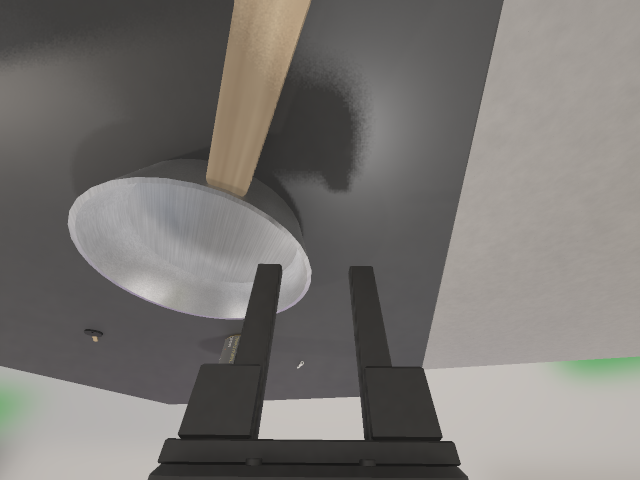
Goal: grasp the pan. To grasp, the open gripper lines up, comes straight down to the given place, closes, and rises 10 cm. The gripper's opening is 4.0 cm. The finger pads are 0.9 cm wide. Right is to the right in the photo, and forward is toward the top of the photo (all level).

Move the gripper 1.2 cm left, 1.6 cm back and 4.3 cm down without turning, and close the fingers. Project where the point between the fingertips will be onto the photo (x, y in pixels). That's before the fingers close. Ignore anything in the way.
(301, 237)

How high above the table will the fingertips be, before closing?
2.1 cm

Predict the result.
It swings in the fingers, since they grip too far from its center of mass.

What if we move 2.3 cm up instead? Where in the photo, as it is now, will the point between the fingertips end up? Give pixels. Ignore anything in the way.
(314, 305)

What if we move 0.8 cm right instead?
(328, 269)

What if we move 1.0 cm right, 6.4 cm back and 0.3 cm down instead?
(328, 313)

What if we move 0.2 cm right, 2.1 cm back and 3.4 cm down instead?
(319, 250)
